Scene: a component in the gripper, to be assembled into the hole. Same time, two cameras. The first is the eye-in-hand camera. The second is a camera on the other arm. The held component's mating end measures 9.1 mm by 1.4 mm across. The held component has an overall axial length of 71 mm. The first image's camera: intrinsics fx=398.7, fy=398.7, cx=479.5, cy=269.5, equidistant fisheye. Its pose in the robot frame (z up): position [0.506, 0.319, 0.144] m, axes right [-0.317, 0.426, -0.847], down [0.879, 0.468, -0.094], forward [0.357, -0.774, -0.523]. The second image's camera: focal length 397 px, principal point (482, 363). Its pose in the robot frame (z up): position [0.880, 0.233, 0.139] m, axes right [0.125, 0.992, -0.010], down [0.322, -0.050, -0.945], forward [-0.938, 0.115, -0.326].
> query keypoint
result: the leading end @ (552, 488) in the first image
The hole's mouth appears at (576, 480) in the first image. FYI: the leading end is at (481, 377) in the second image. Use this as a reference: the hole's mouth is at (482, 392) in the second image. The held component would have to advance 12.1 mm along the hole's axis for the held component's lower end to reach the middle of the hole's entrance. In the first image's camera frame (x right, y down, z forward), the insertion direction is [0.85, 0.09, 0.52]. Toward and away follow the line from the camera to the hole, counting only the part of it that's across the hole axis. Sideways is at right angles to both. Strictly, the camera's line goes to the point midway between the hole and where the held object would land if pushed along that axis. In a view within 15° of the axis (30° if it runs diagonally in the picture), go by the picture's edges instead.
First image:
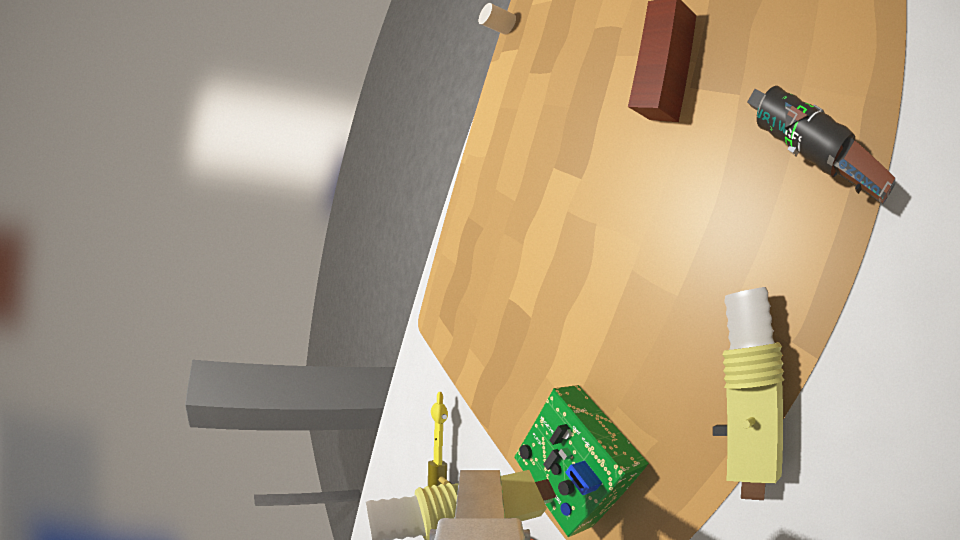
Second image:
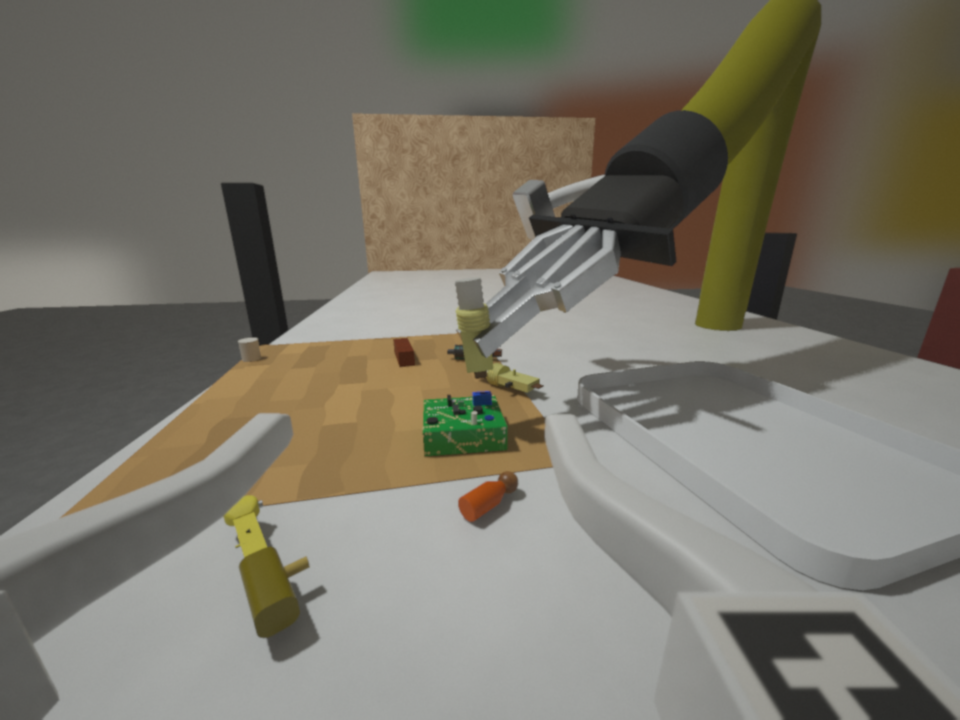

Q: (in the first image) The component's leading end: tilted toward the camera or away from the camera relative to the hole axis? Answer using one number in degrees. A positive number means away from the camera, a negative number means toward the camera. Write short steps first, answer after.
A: If it were straight, the component would be seen about 51° from end-on
It's seen about 63° from end-on
Its tail end leans 63 - 51 = 12° away from the camera, so its leading end points toward the camera
Answer: -12

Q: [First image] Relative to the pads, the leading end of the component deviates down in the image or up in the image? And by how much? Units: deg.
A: 0°

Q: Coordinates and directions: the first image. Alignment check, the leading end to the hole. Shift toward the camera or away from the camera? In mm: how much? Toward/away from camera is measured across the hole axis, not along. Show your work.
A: The first image: leading end at (552, 488), hole at (576, 480)
The second image: leading end at (481, 377), hole at (482, 392)
Let g be the gap along the axis, d the offset away from the first image's camera, and s the offset downward in the first image
s ≈ 0.2 mm
In the first image it looks 10.1 mm out along the axis: 0.74 g + 0.68 d = 10.1
In the second image it looks 10.4 mm out along the axis: 0.92 g - 0.37 d - 0.13 s = 10.4
Solving: g = 12.0 mm, d = 1.8 mm
Answer: Toward, 1.8 mm
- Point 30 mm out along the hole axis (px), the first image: (518, 498)
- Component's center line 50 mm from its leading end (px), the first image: (428, 514)
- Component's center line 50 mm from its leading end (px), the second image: (472, 311)
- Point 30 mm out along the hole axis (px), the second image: (481, 352)
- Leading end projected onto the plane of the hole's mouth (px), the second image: (481, 393)
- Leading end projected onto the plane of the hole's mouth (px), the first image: (573, 481)

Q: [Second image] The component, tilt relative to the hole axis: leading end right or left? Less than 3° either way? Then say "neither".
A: Right
